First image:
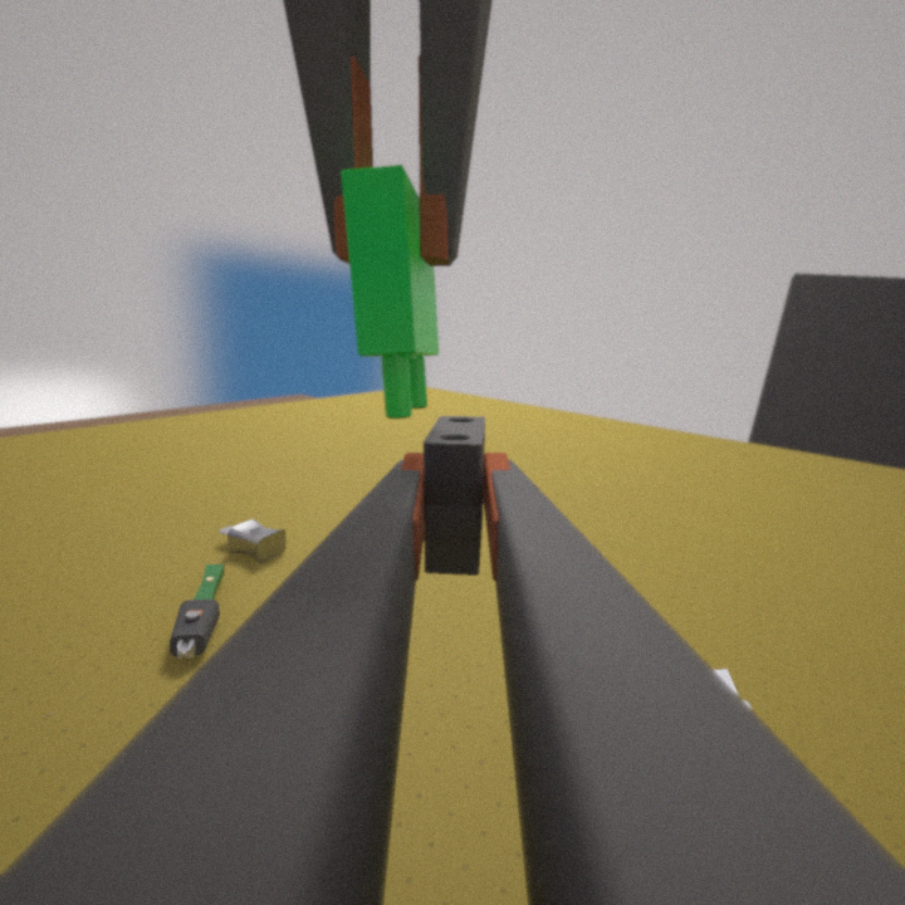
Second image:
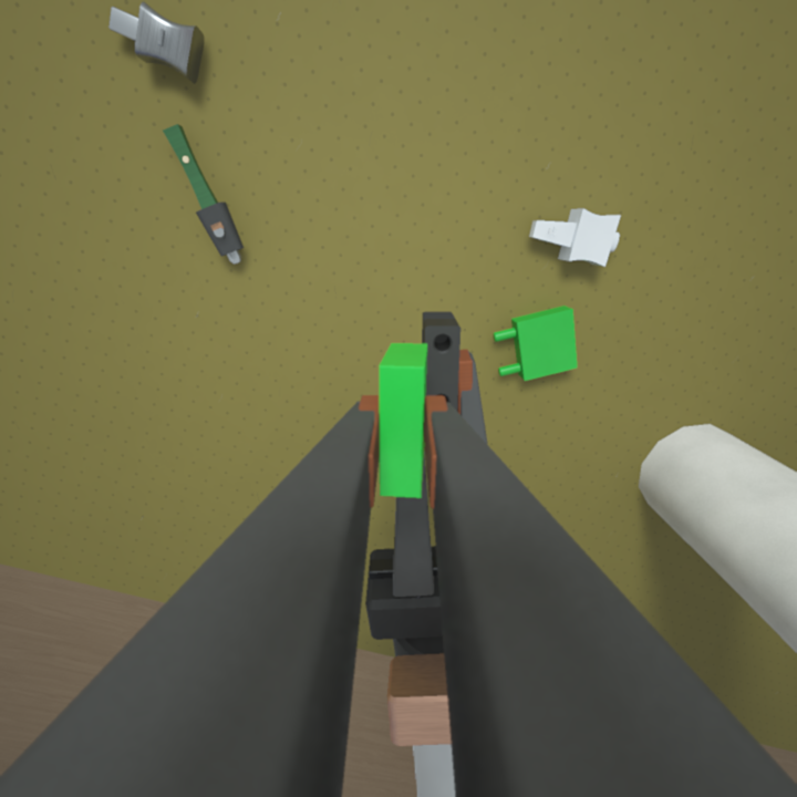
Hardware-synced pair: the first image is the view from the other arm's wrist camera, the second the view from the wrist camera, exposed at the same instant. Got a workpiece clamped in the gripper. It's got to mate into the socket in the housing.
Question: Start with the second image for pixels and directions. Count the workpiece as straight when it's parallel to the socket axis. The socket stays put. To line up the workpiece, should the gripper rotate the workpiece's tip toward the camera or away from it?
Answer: Rotate the tip 3.9° toward the camera.
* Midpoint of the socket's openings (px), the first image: (458, 428)
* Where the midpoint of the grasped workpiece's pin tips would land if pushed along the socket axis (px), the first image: (409, 429)
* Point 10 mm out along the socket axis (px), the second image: (443, 381)
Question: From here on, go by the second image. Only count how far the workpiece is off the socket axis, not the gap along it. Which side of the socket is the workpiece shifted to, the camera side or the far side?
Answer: The far side, 2.3 mm.
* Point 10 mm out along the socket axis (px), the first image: (458, 389)
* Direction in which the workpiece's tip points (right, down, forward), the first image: [0.05, 0.98, 0.20]
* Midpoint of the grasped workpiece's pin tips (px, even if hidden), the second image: (410, 387)
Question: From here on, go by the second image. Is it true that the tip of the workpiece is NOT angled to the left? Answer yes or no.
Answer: yes
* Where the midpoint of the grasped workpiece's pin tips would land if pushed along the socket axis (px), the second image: (410, 384)
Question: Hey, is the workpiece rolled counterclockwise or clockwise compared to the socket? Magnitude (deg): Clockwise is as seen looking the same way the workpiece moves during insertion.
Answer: Clockwise, 0.9°
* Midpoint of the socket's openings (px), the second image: (441, 373)
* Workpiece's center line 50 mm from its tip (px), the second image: (400, 434)
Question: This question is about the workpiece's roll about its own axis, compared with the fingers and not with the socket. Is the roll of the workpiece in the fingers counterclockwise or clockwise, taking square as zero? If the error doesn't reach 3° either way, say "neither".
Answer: neither
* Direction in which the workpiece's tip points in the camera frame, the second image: [0.08, -0.32, 0.95]
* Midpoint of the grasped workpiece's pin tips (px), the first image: (408, 412)
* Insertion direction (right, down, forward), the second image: [0.01, -0.37, 0.93]
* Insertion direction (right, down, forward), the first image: [-0.01, 0.97, 0.26]
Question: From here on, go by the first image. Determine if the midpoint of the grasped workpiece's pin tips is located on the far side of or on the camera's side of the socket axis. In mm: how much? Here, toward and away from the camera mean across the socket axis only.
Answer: Camera's side, 2.7 mm
